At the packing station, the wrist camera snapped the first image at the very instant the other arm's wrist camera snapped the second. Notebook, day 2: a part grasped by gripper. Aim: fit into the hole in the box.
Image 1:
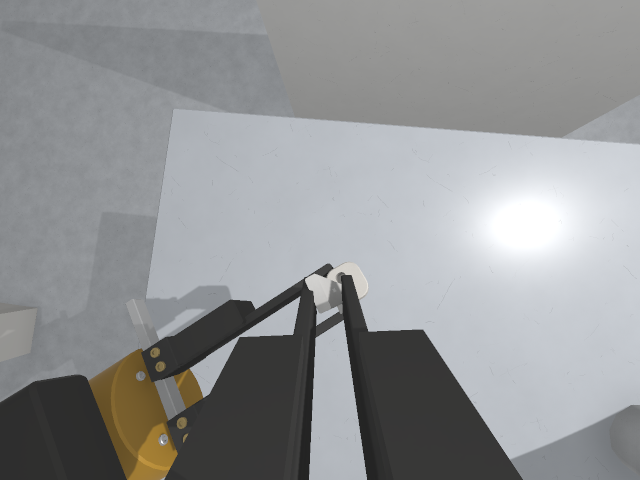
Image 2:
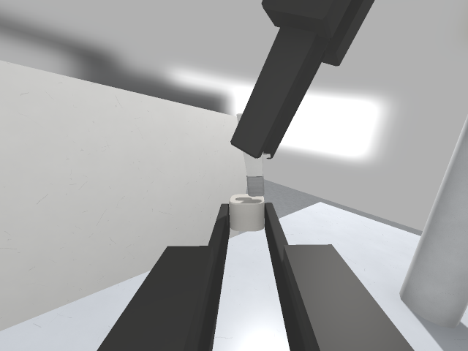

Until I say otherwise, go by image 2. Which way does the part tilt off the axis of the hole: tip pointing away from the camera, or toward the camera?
Away

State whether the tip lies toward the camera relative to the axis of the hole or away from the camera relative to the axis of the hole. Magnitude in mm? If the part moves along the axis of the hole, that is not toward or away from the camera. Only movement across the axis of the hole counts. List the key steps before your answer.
Tip at x=256, y=194, hole at x=243, y=199
Gap along the axis ≈ 2.7 mm
Pushed straight in, it lands at x=256, y=198
Its miss has a component of 0.1 px toward the camera
Scale that way ≈ 0.53 px/mm
Offset = 0.1 / 0.53 = 0.2 mm
So: Toward, 0.2 mm

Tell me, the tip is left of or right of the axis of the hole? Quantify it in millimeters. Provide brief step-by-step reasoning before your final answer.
Tip at x=256, y=194, hole at x=243, y=199
Gap along the axis ≈ 2.7 mm
Pushed straight in, it lands at x=256, y=198
Its miss has a component of 12.9 px right
Scale that way ≈ 1.75 px/mm
Offset = 12.9 / 1.75 = 7.4 mm
So: Right, 7.4 mm

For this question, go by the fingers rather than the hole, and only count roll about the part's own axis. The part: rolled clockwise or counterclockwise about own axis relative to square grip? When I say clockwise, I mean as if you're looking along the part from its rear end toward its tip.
Counterclockwise

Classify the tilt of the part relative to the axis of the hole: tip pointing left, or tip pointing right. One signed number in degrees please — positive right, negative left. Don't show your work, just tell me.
+3

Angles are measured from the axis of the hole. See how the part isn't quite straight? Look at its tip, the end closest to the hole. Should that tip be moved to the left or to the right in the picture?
Left
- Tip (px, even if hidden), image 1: x=349, y=293
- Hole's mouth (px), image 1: x=342, y=281
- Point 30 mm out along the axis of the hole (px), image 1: x=335, y=274
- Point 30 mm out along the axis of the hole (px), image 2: x=241, y=146
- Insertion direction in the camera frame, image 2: [0.04, 0.98, 0.20]
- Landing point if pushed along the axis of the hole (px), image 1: x=350, y=293

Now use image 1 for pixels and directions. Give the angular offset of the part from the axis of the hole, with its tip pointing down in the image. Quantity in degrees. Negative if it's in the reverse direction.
-3

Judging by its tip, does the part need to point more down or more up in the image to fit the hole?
down
